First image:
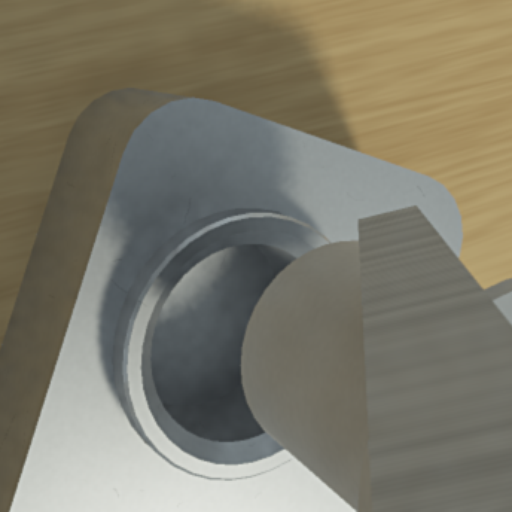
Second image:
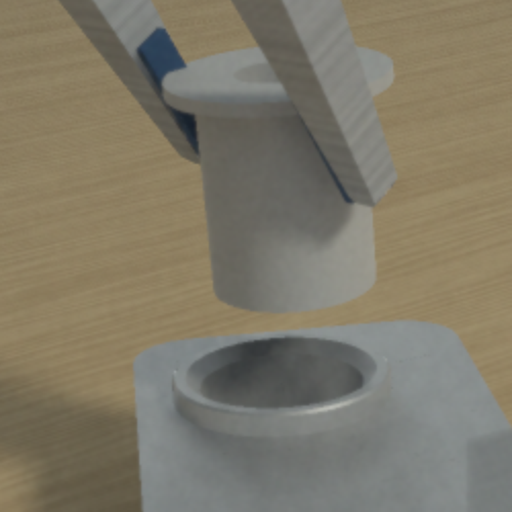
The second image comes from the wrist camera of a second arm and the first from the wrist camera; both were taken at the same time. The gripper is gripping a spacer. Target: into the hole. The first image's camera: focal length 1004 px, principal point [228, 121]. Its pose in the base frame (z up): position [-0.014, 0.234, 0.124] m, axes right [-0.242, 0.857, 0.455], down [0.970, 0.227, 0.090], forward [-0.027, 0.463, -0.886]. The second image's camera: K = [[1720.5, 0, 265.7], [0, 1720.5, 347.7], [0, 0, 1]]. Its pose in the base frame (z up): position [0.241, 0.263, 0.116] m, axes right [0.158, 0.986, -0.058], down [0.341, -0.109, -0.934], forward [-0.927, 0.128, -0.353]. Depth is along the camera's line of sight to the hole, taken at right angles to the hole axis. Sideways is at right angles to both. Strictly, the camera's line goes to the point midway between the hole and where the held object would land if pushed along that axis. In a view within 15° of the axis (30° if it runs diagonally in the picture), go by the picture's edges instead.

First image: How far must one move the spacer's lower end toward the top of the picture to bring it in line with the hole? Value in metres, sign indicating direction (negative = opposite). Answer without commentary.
-0.005
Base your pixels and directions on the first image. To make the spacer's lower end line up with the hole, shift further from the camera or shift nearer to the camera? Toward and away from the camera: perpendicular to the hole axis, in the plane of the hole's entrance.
Nearer
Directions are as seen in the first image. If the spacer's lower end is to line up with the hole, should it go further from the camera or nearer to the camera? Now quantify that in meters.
0.002 m nearer
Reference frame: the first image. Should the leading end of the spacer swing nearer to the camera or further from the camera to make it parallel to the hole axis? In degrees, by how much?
1° nearer
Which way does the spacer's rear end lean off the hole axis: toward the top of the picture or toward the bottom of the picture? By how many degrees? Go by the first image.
3° down
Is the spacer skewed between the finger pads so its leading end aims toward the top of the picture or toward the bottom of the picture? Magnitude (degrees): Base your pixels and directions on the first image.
0°
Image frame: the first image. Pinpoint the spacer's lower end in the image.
[340, 348]
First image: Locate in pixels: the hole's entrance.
[251, 348]
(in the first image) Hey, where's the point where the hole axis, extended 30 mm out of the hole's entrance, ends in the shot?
[407, 442]
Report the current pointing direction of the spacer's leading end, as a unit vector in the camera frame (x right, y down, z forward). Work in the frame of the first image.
[-0.42, -0.12, 0.90]
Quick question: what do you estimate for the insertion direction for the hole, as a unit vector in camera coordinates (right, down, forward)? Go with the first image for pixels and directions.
[-0.46, -0.09, 0.89]
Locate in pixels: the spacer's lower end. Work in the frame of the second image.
[294, 281]
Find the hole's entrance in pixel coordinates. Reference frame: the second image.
[281, 370]
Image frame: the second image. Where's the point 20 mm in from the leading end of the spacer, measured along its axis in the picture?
[283, 151]
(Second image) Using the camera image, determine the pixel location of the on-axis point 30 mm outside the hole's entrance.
[269, 173]
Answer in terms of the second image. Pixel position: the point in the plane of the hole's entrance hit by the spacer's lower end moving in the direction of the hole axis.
[298, 358]
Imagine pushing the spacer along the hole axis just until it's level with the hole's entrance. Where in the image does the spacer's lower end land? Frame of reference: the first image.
[283, 318]
